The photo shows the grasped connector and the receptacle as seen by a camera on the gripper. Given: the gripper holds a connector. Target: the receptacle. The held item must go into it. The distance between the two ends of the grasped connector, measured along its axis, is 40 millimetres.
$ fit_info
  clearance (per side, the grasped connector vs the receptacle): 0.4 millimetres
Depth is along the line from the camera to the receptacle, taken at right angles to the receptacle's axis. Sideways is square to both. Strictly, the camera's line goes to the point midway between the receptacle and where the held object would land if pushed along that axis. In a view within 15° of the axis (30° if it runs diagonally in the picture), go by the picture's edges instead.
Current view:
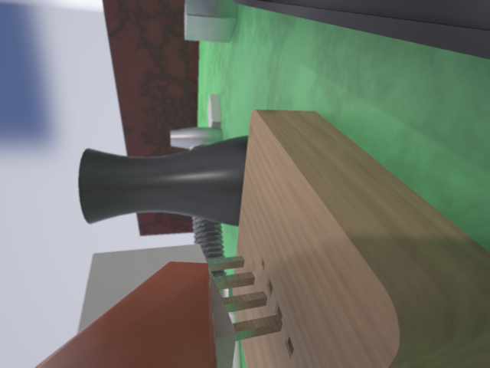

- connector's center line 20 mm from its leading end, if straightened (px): [178, 296]
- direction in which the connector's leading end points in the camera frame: [0.93, -0.02, 0.36]

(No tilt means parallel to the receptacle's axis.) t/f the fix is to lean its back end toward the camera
false
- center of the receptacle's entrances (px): [273, 299]

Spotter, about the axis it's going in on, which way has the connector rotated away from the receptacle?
Counterclockwise
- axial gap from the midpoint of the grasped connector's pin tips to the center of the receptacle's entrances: 3.8 mm
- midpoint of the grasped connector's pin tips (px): [258, 287]

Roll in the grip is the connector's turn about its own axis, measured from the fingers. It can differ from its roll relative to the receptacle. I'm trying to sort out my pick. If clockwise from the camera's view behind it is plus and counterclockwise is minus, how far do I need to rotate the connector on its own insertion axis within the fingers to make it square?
-9°
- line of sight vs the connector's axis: 68 degrees
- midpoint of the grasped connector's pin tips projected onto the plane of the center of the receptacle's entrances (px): [272, 286]
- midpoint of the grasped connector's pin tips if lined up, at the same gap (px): [259, 301]
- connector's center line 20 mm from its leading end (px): [179, 300]
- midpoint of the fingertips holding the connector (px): [189, 295]
